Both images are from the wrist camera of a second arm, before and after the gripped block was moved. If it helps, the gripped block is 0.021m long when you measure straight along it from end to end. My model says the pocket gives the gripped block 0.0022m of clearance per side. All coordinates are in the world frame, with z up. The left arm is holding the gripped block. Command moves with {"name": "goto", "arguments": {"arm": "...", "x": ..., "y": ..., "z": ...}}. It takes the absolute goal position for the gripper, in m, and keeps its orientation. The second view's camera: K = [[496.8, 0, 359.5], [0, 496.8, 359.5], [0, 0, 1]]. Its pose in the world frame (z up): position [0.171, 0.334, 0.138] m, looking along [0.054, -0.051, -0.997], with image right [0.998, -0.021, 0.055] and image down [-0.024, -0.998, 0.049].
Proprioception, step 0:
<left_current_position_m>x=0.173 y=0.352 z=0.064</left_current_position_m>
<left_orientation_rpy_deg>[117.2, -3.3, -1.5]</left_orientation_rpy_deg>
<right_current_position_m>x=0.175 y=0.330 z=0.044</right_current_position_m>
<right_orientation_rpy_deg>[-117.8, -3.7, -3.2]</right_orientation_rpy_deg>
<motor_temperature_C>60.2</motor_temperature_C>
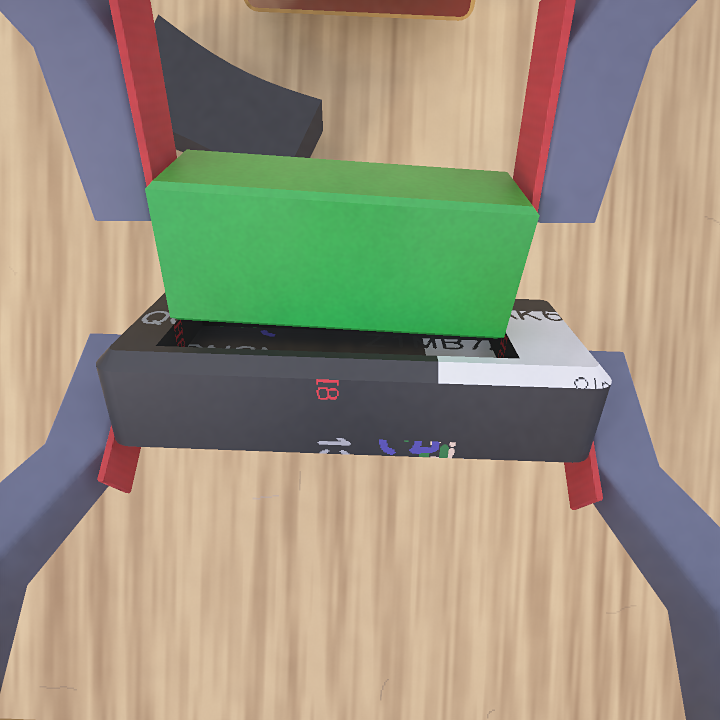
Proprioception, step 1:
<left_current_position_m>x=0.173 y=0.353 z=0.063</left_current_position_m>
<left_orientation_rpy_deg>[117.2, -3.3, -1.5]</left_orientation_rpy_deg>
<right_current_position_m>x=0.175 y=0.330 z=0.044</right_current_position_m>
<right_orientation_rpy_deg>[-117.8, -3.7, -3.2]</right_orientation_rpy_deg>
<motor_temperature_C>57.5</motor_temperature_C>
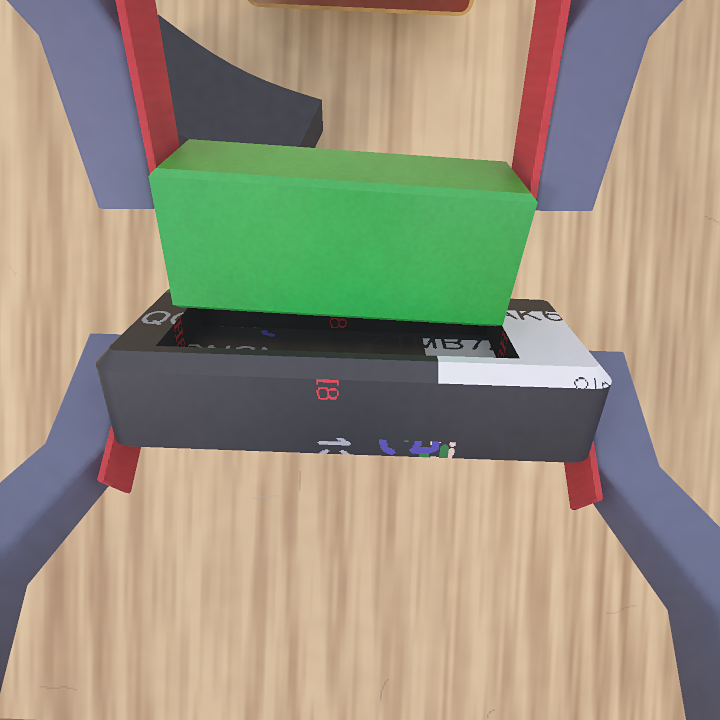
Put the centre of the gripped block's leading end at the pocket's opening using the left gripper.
{"name": "goto", "arguments": {"arm": "left", "x": 0.173, "y": 0.348, "z": 0.062}}
